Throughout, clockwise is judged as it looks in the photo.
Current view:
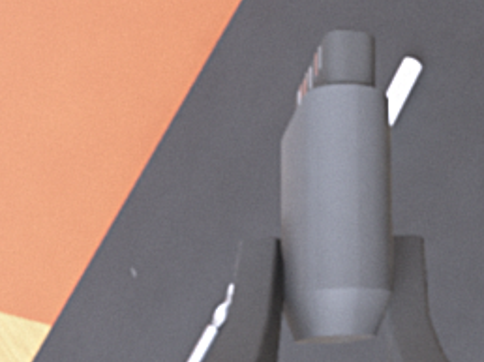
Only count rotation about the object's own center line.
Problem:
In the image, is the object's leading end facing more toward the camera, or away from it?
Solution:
Away
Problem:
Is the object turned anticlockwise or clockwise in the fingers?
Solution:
Clockwise
